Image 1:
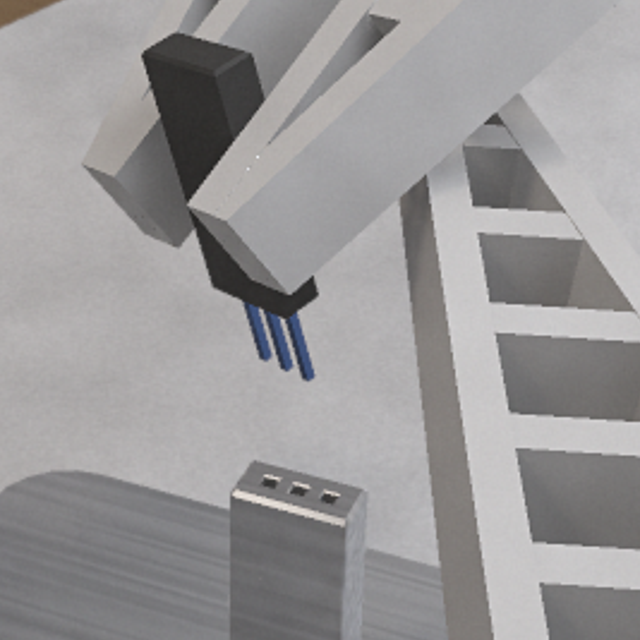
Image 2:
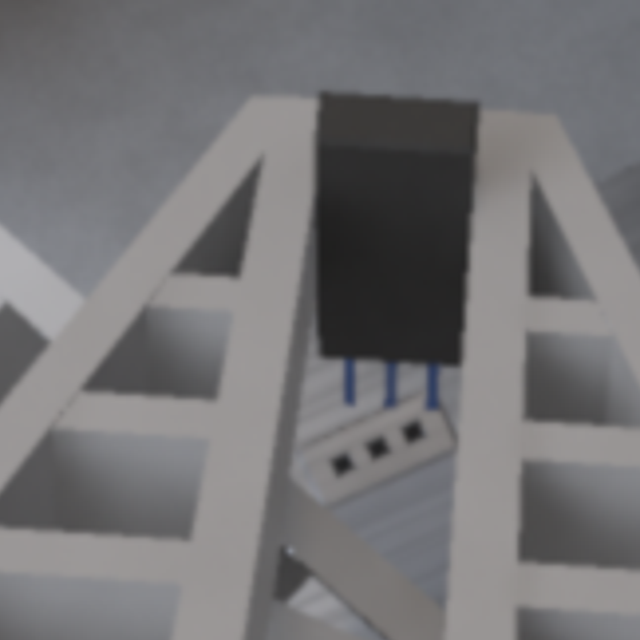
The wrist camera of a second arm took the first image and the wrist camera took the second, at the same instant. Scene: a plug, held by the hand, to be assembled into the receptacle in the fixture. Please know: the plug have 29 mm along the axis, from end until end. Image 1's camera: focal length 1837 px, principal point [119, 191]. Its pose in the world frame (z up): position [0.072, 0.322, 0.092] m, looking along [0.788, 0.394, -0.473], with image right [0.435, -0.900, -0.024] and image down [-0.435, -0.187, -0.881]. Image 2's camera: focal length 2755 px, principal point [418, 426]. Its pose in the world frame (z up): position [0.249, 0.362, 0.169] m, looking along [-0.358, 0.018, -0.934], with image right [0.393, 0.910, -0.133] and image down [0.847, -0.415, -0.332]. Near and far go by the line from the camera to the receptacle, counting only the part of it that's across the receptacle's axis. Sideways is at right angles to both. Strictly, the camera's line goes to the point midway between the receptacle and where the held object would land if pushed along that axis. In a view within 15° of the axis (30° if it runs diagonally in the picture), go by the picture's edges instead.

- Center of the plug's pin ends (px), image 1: [287, 367]
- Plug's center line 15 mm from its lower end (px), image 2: [393, 265]
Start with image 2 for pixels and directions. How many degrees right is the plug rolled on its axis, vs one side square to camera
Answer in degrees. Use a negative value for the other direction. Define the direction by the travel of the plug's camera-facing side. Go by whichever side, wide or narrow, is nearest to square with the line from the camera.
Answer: -3
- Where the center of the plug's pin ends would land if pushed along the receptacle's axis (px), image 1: [284, 472]
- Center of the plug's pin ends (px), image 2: [390, 403]
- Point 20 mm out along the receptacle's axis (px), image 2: [327, 336]
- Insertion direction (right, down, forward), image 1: [0.02, 0.88, 0.47]
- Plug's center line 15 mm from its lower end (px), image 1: [240, 209]
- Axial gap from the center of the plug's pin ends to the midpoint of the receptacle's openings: 10.2 mm
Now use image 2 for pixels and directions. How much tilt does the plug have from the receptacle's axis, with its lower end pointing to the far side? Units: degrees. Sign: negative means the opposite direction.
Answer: -8
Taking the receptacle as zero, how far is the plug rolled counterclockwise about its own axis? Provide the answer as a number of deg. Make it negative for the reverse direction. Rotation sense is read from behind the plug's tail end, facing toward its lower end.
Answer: -26
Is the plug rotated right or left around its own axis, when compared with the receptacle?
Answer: Left
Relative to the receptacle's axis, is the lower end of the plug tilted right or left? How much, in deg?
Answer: 13° left
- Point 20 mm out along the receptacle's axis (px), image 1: [304, 275]
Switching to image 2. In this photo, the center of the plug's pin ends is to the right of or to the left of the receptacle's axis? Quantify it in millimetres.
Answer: 1.9 mm right
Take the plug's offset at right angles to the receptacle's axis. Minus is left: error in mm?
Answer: 1.9 mm
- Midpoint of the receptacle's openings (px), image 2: [377, 447]
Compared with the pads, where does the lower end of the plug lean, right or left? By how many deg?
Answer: 0°
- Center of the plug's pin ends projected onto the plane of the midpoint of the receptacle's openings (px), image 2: [413, 456]
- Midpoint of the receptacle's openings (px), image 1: [298, 489]
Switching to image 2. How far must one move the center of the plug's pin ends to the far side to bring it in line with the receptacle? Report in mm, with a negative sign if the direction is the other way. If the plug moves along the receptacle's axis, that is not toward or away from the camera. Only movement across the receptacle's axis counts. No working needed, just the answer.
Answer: 1.6
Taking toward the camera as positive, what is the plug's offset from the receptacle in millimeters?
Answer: 1.6 mm
